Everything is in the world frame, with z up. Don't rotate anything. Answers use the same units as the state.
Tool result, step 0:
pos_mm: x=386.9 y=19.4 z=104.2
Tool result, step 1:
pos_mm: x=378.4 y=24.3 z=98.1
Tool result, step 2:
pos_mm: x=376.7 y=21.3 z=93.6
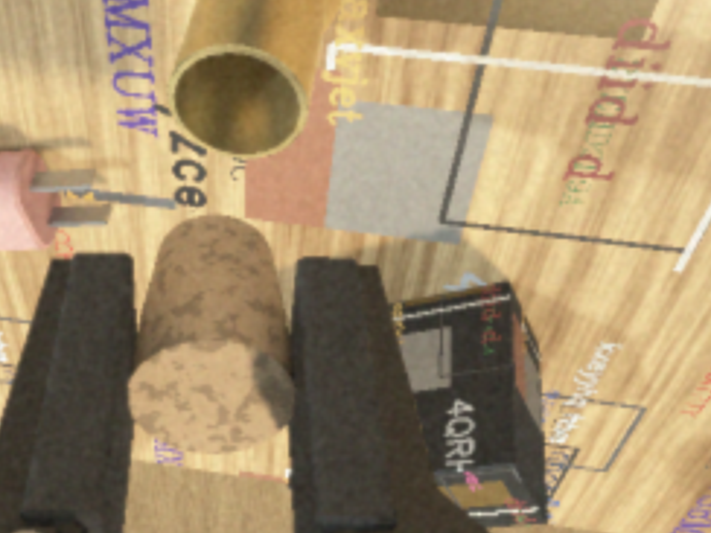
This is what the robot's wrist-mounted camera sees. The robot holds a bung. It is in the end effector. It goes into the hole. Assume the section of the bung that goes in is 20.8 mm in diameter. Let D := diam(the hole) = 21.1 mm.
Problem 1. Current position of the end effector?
x=376.7 y=21.3 z=93.6
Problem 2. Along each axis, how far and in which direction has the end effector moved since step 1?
x=-1.7 y=-3.0 z=-4.5
